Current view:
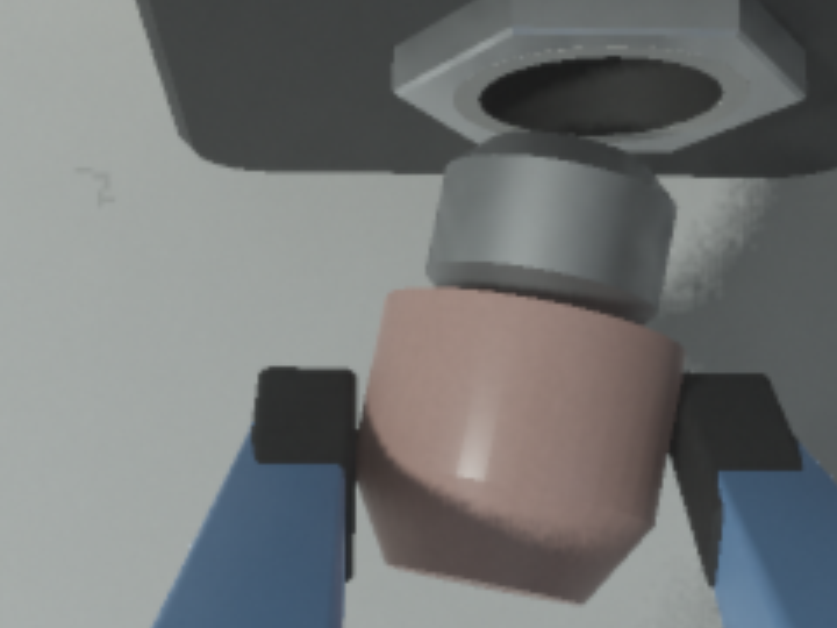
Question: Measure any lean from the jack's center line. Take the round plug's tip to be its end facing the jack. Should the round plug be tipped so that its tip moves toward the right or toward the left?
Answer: Its tip should move toward the left.
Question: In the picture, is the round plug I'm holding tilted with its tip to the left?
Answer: No
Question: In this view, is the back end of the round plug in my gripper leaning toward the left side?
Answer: Yes
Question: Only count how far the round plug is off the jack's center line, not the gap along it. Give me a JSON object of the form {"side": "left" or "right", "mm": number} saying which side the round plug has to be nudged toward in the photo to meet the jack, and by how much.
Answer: {"side": "right", "mm": 2.6}
